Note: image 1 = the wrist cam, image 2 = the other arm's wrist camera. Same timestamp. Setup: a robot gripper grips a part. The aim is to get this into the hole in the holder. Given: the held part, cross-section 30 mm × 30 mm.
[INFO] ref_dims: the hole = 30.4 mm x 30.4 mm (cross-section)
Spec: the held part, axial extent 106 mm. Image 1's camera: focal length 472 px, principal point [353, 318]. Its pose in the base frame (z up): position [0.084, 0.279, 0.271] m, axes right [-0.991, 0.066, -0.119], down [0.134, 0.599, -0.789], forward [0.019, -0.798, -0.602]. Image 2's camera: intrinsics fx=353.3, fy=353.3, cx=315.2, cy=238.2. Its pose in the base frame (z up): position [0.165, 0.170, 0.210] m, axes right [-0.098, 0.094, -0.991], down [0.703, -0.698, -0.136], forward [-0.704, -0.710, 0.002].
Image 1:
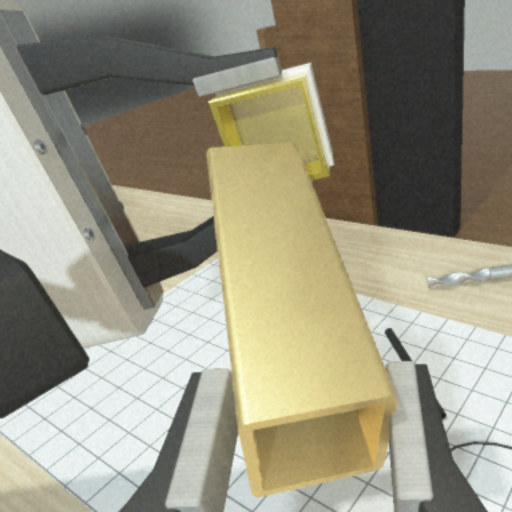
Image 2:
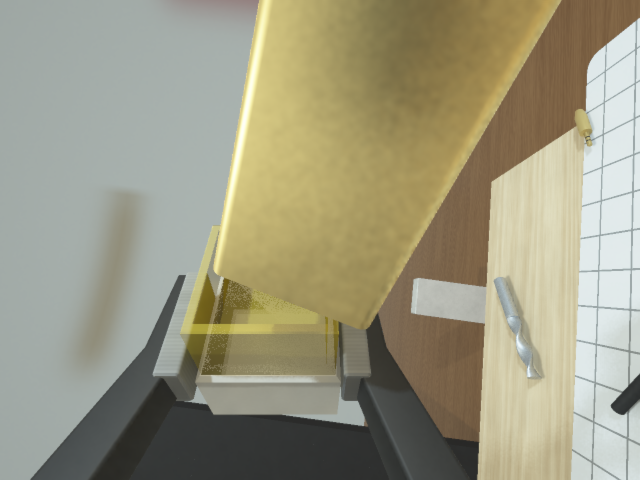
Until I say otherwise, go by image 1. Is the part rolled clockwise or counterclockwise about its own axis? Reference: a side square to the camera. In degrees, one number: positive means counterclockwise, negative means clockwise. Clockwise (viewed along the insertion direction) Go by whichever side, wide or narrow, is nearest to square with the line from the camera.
-7
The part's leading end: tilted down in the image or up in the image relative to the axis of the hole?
up
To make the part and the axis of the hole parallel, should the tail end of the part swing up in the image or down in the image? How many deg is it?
up, 14°
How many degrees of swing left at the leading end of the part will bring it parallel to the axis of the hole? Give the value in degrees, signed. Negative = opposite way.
-12
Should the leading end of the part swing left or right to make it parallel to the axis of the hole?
right
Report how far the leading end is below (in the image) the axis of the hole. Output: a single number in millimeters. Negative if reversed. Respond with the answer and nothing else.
+12
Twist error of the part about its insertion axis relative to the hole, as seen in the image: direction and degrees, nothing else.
clockwise 14°
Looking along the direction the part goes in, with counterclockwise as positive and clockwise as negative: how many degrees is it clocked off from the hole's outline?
-14°
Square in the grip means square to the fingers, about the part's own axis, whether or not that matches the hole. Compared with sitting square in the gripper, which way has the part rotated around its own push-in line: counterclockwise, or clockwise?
It has rotated clockwise, by 6 degrees.
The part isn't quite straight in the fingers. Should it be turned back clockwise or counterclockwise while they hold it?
It should be turned back counterclockwise, 6 degrees.
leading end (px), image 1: [256, 185]
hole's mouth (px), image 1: [271, 140]
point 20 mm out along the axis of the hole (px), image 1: [265, 153]
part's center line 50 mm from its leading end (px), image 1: [278, 276]
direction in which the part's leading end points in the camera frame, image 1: [-0.26, -0.70, 0.67]
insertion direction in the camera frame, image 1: [-0.05, -0.52, 0.85]
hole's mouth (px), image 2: [266, 271]
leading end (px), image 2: [308, 254]
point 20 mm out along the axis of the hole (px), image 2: [257, 211]
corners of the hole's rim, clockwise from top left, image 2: [218, 230], [325, 230], [328, 323], [192, 323]
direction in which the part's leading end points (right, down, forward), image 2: [-0.29, 0.78, 0.56]
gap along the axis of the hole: 15 mm
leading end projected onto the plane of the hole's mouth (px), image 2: [309, 296]
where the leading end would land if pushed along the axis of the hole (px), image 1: [261, 174]
